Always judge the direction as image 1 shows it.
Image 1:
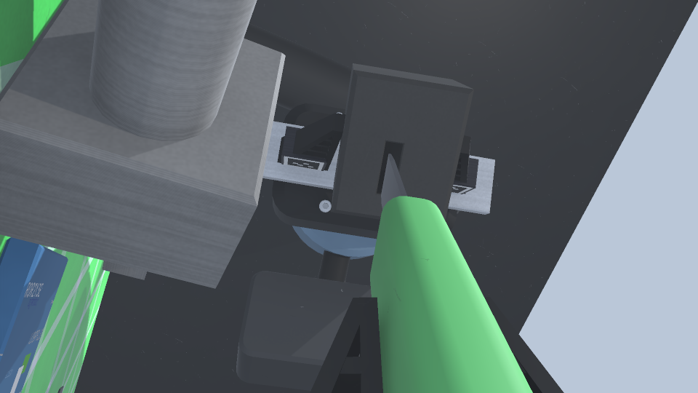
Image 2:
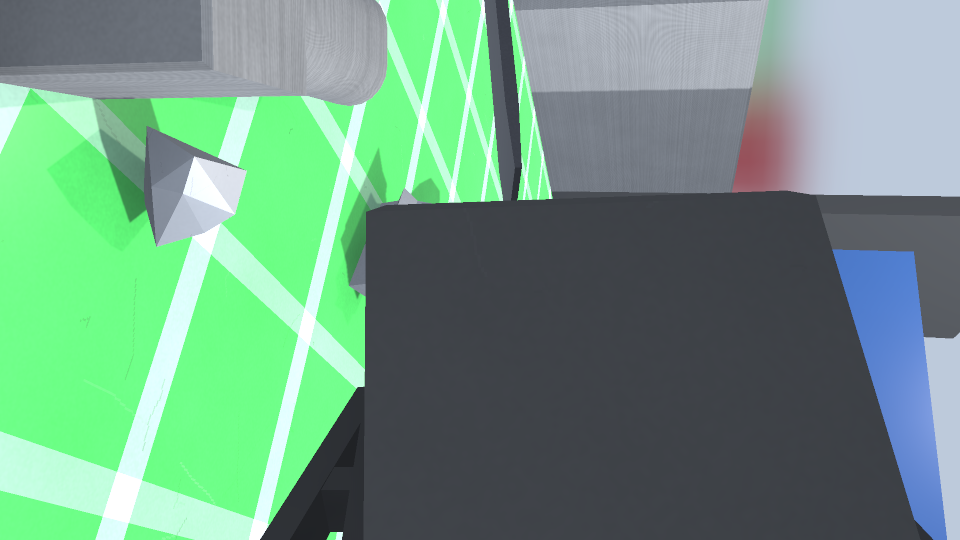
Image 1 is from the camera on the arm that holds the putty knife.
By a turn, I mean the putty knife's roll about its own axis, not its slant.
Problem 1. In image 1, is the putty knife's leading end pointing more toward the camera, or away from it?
away

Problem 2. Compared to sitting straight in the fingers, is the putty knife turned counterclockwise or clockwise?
clockwise

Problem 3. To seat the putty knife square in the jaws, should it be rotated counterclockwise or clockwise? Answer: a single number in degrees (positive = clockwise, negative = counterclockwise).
-9
